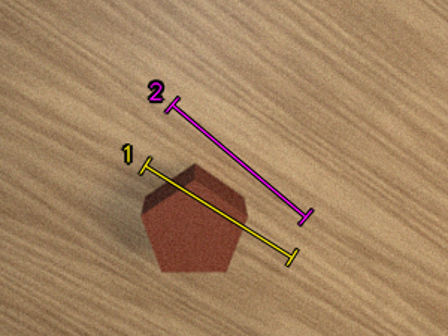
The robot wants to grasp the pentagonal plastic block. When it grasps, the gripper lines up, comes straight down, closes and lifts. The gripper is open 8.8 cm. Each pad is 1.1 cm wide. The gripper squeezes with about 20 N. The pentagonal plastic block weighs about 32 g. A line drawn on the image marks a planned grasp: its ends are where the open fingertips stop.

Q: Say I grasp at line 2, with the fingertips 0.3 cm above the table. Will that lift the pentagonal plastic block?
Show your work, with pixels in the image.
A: Open fingertips: [172, 105] and [305, 217]
Way in: clear.
Between the pads: nothing. They close 0.8 cm to the side of it.
Answer: No
